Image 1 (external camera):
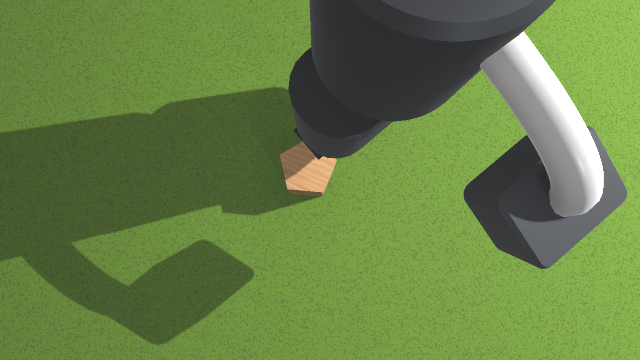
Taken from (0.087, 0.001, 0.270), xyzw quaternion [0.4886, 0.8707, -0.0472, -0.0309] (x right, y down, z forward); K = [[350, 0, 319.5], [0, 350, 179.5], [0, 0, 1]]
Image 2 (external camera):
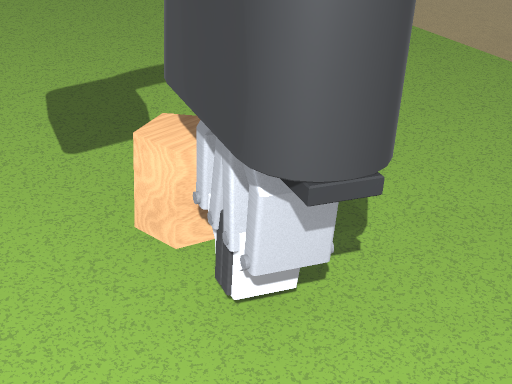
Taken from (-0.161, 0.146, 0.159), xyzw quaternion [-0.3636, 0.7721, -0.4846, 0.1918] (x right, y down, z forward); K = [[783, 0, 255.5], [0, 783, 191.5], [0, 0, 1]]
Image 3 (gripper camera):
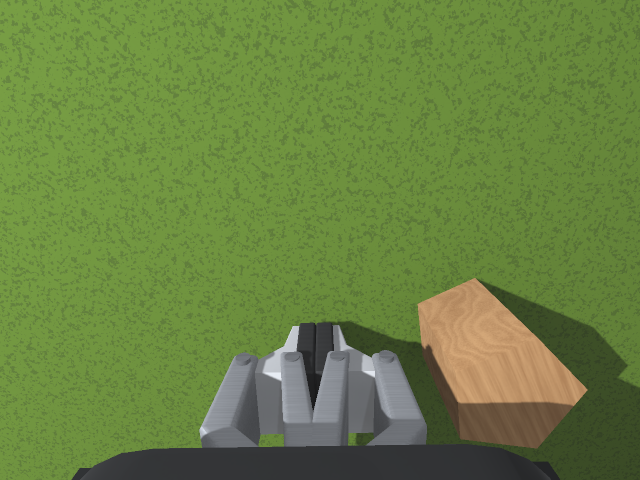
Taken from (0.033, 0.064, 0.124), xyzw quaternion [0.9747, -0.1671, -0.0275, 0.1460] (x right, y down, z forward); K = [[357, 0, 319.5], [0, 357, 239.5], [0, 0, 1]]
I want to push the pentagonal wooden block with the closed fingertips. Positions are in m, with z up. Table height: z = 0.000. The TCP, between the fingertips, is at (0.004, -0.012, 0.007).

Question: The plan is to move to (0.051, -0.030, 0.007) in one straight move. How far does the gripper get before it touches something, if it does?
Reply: About 0.013 m

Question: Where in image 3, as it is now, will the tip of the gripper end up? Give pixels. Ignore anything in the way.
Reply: (447, 355)

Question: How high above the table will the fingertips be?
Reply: 0.007 m
